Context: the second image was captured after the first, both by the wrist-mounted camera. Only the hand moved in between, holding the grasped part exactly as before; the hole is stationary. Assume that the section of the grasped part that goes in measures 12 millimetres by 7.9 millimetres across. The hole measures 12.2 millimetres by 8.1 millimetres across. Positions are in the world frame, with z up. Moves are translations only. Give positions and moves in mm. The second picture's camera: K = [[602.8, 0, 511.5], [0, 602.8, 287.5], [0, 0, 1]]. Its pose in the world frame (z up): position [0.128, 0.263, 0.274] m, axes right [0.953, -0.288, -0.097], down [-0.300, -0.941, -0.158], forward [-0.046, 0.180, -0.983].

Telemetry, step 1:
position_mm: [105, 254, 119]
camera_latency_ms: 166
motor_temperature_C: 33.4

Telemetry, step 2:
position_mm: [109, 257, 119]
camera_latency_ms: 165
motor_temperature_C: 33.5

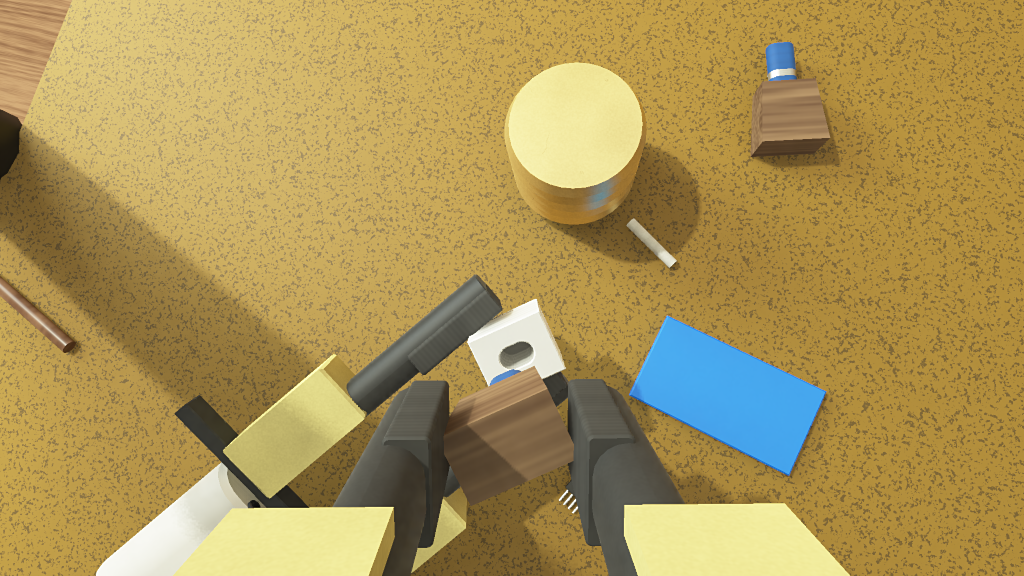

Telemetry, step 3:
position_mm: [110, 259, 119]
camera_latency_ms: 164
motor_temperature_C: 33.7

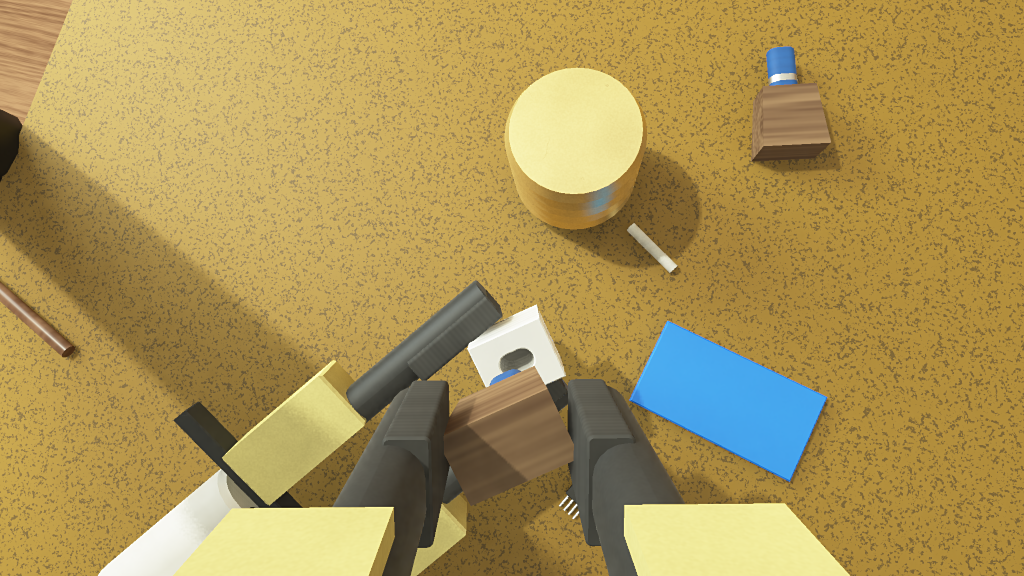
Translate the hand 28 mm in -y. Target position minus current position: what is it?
[0, -28, 0]
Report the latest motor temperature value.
33.7 C
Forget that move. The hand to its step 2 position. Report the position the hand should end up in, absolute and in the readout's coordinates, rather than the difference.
[109, 257, 119]
